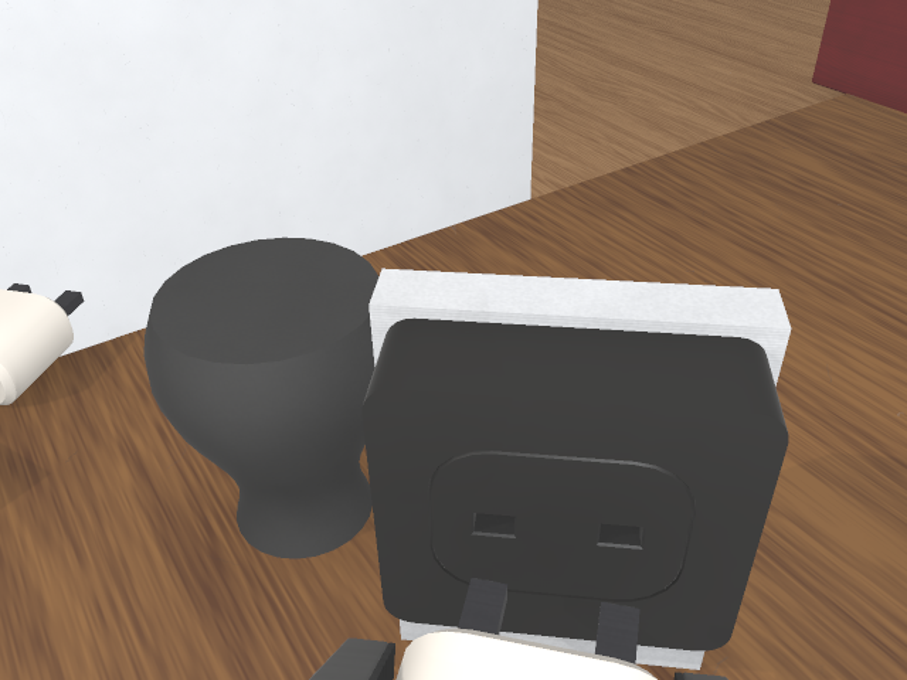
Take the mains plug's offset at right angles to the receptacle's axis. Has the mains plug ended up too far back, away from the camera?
Yes

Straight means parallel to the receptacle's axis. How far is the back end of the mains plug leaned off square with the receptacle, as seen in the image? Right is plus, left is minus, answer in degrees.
-6°

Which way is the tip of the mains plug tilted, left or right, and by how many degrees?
Right, 6 degrees

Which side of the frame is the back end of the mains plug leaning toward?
Left
